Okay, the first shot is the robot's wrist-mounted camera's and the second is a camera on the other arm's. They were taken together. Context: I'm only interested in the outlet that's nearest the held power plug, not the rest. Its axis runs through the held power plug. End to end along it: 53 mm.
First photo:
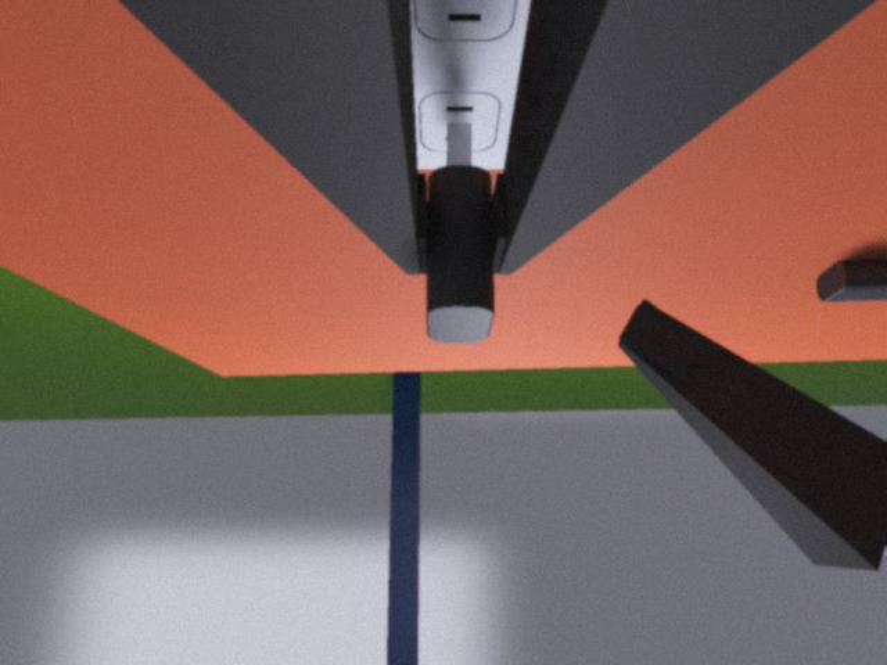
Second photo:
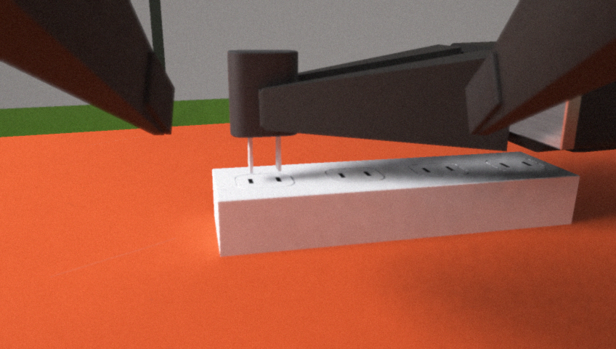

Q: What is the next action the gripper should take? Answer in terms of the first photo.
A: It's lined up and straight, so push it straight in.
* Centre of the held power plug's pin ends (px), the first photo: (458,138)
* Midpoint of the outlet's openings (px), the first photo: (459,124)
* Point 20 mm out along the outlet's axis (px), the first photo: (459,190)
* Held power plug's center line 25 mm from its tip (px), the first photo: (458,222)
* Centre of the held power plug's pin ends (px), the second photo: (264,170)
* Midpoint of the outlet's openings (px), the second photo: (264,180)
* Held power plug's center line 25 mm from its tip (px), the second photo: (263,116)
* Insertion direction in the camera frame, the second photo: [-0.01, 0.95, 0.31]
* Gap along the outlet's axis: 4.5 mm
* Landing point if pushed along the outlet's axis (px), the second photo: (264,180)
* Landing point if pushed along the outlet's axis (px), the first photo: (458,123)
